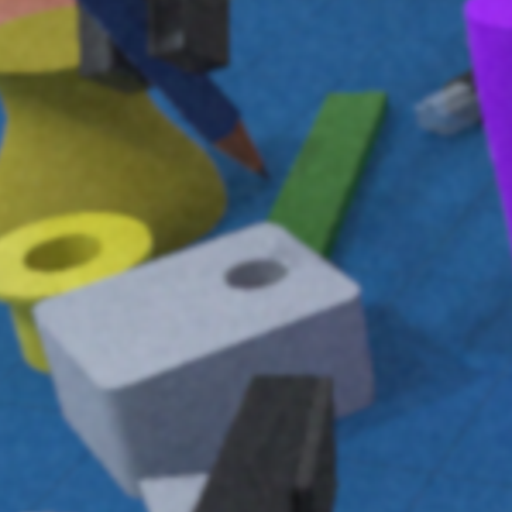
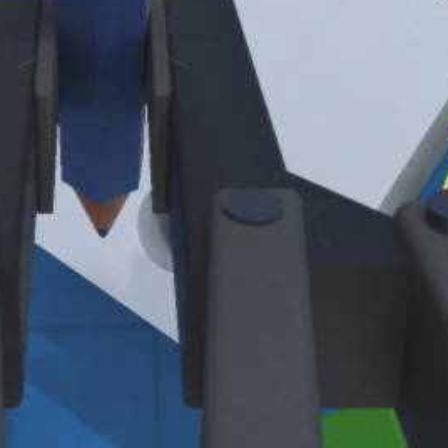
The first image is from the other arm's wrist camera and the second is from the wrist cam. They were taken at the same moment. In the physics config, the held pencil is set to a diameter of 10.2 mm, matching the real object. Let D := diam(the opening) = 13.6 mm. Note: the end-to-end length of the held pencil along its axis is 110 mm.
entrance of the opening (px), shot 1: (256, 273)
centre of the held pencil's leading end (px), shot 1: (268, 178)
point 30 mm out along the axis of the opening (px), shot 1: (230, 141)
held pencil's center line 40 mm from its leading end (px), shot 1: (144, 38)
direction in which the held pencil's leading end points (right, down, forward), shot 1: [0.48, 0.52, 0.71]
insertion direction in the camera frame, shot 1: [0.09, 0.81, 0.58]
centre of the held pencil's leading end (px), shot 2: (102, 234)
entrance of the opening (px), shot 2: (184, 223)
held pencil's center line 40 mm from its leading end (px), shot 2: (102, 42)
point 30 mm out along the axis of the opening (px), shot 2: (123, 201)
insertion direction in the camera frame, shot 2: [0.29, 0.18, 0.94]
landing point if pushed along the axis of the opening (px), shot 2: (147, 246)
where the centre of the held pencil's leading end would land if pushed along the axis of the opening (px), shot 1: (284, 269)

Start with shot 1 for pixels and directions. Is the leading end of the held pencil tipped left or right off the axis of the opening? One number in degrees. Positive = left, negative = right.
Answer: -27

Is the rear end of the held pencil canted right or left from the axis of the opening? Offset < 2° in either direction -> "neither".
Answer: left

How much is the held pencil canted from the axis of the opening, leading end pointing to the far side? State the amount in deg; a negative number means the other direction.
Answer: 12

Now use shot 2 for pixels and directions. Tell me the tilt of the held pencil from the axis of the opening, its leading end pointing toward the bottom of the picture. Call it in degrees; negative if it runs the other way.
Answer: 28

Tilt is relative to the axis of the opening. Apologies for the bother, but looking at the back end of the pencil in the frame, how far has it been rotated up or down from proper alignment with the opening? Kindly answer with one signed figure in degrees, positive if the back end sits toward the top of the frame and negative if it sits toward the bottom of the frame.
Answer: +28°
